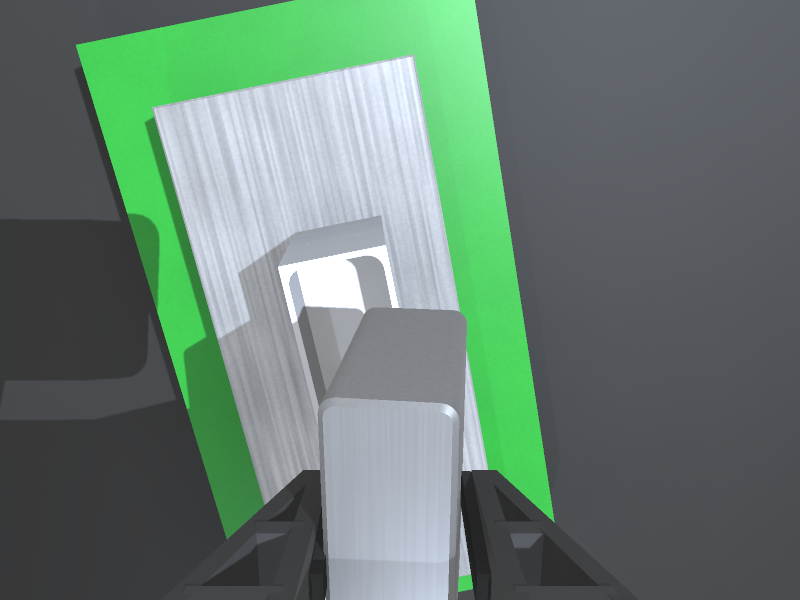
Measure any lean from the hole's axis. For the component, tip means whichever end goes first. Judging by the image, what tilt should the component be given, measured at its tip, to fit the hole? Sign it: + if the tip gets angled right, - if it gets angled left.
-10°
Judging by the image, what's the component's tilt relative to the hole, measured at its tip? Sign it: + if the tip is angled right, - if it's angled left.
10°
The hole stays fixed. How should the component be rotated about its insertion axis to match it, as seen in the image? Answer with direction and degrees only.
counterclockwise 11 degrees
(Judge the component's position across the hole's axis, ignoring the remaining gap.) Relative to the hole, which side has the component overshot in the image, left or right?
Right
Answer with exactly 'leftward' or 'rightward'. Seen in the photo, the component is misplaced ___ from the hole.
rightward
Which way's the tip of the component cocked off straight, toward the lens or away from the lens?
Toward
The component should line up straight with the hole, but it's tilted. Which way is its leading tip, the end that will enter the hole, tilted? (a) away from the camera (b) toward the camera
b
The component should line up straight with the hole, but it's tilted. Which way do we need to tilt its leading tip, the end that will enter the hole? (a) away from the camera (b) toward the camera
a
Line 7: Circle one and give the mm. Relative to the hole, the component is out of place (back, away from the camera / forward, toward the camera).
Back, away from the camera, 1.6 mm
